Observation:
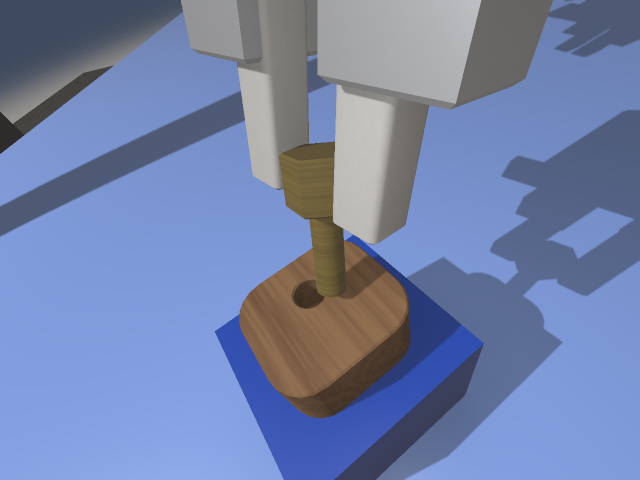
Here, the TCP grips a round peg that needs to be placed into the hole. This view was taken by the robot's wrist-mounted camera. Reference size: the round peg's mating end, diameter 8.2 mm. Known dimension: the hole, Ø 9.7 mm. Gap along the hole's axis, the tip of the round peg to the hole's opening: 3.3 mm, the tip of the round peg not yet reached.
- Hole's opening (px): (309, 292)
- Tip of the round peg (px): (331, 288)
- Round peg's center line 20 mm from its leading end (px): (326, 223)
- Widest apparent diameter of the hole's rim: 33 px
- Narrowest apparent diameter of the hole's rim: 27 px
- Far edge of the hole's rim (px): (304, 280)
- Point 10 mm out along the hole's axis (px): (299, 272)
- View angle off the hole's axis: 35.2 degrees
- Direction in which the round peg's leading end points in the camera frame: [0.08, 0.87, 0.48]
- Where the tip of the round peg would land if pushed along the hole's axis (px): (334, 294)
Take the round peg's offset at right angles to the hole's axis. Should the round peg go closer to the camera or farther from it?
Farther
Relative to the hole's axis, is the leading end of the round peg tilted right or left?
Left
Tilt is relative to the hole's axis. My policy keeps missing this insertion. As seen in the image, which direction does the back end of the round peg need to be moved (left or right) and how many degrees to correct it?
Left, 13.8 degrees
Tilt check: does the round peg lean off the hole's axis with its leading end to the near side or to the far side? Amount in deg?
16.4 degrees to the near side
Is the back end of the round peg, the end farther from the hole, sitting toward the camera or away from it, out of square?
Away from it
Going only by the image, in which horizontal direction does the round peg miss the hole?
Rightward
